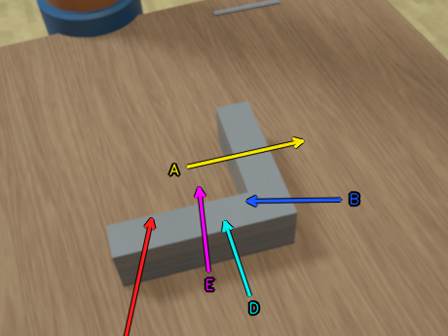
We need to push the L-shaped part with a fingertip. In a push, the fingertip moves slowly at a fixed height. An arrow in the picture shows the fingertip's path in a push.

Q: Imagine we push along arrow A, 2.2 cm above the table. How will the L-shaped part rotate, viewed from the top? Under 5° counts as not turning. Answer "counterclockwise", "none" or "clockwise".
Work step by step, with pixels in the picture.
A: The push goes from (188, 166) to (302, 141).
In the picture, it goes mostly right.
The center of mass is at (224, 201). Projected to the push's height, it's at (223, 195).
The push's line passes above the center of mass.
Pushing right, above the center of mass, turns it clockwise.
Answer: clockwise
